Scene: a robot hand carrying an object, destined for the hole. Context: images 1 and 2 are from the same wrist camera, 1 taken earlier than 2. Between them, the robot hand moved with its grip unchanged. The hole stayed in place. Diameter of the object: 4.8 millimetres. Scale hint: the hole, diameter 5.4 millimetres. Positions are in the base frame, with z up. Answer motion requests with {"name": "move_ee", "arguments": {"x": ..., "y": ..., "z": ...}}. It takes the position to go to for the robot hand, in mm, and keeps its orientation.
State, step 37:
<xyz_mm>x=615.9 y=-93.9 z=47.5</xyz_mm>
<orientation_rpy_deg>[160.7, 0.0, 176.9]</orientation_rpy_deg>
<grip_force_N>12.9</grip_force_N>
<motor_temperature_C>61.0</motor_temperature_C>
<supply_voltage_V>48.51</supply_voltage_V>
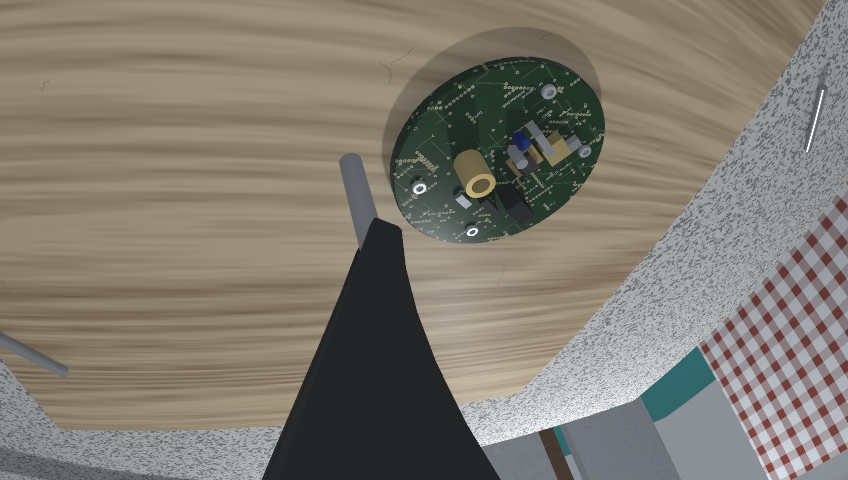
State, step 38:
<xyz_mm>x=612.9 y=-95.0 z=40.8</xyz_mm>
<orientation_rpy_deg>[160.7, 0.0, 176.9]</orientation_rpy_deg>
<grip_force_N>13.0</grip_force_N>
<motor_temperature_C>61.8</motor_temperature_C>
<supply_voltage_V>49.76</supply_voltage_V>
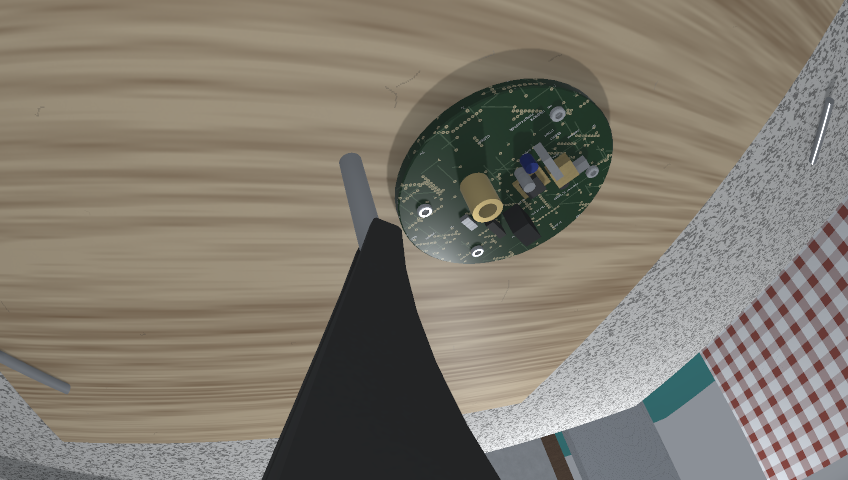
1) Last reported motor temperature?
61.8 C

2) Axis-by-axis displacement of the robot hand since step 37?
x=-3.0 y=-1.1 z=-6.7
